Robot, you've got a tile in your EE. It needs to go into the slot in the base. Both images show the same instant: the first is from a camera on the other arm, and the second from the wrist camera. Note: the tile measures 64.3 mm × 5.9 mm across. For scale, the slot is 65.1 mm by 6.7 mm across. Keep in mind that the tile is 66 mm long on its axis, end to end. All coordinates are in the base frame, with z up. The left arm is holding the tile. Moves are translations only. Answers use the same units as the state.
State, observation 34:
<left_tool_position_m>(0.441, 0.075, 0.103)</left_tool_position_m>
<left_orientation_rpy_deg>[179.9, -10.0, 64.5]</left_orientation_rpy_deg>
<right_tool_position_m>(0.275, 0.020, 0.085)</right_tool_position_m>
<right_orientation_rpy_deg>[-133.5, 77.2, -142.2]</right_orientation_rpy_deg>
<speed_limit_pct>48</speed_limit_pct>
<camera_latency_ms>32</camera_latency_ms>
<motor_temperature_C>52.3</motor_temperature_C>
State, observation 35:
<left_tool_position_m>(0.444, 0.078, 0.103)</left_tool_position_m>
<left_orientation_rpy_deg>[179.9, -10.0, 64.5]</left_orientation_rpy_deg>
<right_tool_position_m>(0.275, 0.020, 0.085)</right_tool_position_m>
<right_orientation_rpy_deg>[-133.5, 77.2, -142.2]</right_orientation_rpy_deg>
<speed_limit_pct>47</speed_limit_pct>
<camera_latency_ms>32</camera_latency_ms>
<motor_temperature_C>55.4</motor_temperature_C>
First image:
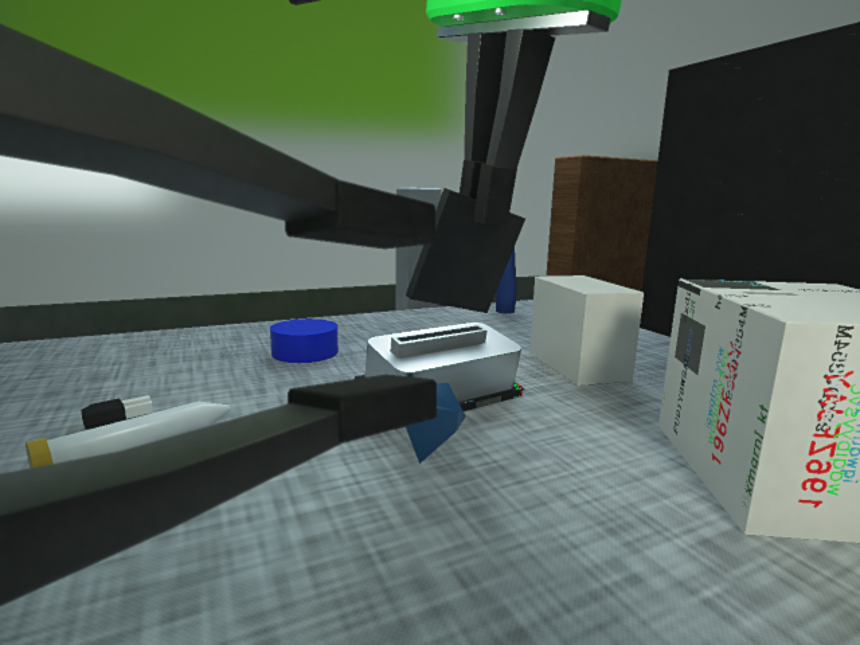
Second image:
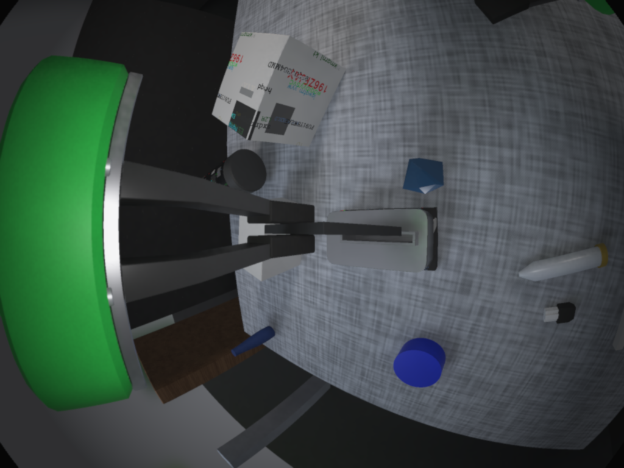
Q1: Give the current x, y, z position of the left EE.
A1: (0.444, 0.078, 0.103)

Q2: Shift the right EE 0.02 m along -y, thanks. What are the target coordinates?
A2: (0.275, 0.000, 0.085)
